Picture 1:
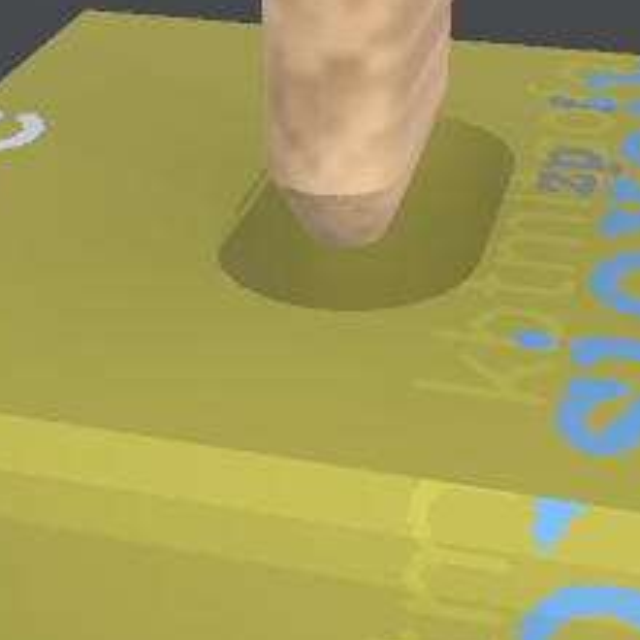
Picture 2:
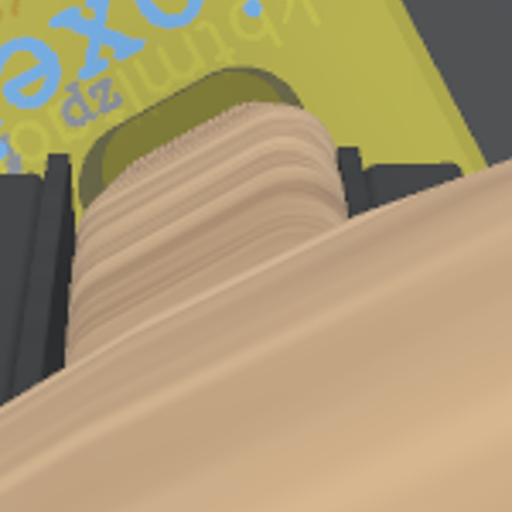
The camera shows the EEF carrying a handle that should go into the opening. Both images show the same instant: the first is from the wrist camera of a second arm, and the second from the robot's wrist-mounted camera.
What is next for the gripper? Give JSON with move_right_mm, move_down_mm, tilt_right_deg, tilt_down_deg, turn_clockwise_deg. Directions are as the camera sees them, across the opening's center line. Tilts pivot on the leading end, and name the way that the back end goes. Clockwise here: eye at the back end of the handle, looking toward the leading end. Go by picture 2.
{"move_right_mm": -0.8, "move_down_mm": 0.0, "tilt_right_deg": 0, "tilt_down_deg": 0, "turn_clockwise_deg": 0}

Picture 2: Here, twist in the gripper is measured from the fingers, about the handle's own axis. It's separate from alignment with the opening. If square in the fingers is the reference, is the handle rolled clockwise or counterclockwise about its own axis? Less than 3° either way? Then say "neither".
counterclockwise
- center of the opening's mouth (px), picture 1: x=372, y=199
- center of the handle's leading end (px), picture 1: x=360, y=201
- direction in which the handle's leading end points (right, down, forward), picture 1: [0.02, 0.79, 0.61]
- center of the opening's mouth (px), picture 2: x=193, y=161
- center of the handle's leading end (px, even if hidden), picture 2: x=203, y=161
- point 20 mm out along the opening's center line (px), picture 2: x=192, y=171
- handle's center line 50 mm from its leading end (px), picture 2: x=204, y=196
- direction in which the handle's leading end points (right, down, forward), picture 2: [0.00, -0.13, 0.99]
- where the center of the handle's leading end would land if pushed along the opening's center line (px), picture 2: x=203, y=161
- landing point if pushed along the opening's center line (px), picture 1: x=360, y=204
